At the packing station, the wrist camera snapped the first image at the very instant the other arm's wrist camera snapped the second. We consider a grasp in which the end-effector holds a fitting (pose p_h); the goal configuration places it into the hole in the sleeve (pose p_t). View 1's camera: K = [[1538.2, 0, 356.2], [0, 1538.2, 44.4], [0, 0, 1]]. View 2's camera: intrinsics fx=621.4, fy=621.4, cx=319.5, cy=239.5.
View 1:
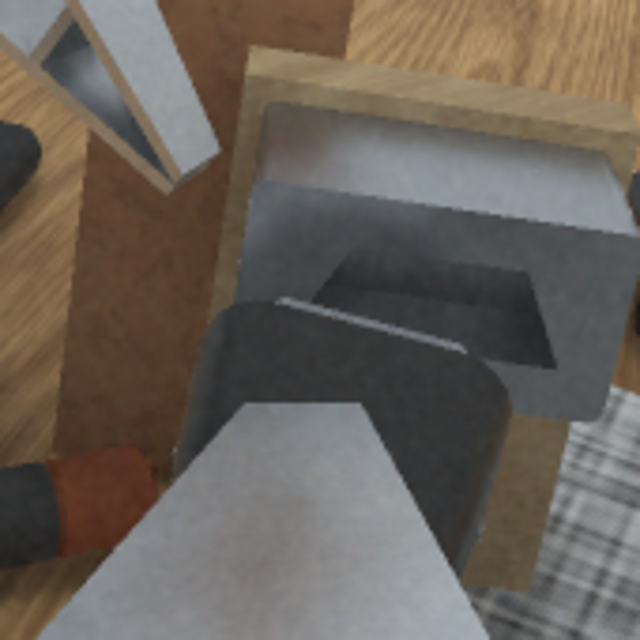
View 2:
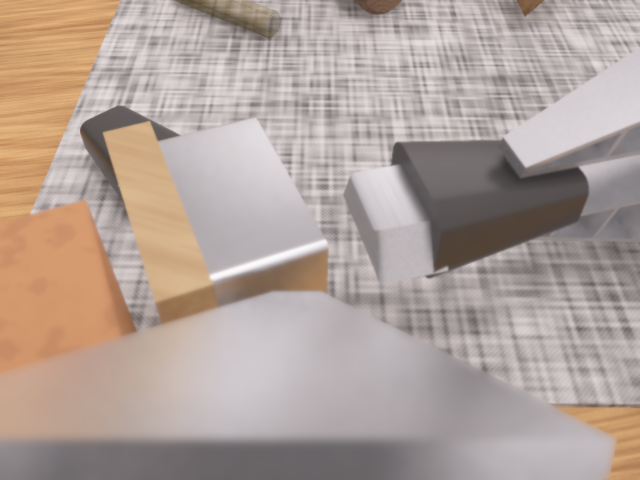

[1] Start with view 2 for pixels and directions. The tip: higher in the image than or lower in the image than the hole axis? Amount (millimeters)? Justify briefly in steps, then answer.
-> Tip at (360, 219), hole at (289, 212)
Gap along the axis ≈ 12.7 mm
Pushed straight in, it lands at (302, 237)
Its miss has a component of 27.7 px toward the bottom of the picture
Scale that way ≈ 5.01 px/mm
Offset = 27.7 / 5.01 = 5.5 mm
So: lower, 5.5 mm
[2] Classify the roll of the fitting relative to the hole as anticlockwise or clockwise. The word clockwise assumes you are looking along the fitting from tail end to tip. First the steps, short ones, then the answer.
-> Across its tip, its midline runs from (344, 180) to (379, 262)
Matched to the hole, that would run from (344, 178) to (379, 264)
So it's rolled about 3° clockwise
So: clockwise
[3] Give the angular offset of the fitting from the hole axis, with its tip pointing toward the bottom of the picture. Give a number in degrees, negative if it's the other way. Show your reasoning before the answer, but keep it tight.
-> Tip at (360, 219)
30 mm back along its center line: (497, 193)
If it were straight, that would be at (486, 179)
The difference has a component of 15.5 px toward the bottom of the picture
At about 4.71 px/mm, that's 15.5 / 4.71 = 3.3 mm
Its tail end leans asin(3.3 / 30) = 6° that way, so its tip points toward the top of the picture
So: -6
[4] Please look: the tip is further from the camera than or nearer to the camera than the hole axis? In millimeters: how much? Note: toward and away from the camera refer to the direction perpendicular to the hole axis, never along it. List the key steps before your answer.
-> View 2: tip at (360, 219), hole at (289, 212)
View 1: tip at (361, 365), hole at (432, 305)
Let g be the gap along the axis, d the offset away from view 2's camera, and s the offset downward in view 2
s ≈ 5.5 mm
In view 2 it looks 13.4 mm out along the axis: 0.97 g - 0.23 d + 0.01 s = 13.4
In view 1 it looks 4.8 mm out along the axis: 0.49 g + 0.78 d + 0.38 s = 4.8
Solving: g = 12.7 mm, d = -4.5 mm
So: nearer, 4.5 mm
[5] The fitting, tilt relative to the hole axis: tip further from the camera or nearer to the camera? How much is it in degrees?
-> further, 6 degrees
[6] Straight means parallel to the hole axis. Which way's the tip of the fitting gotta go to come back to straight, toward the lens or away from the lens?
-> Toward
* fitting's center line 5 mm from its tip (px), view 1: (353, 393)
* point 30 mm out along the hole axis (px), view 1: (449, 488)
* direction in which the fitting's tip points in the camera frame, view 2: [-0.97, 0.19, -0.16]
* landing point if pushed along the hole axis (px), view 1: (361, 297)
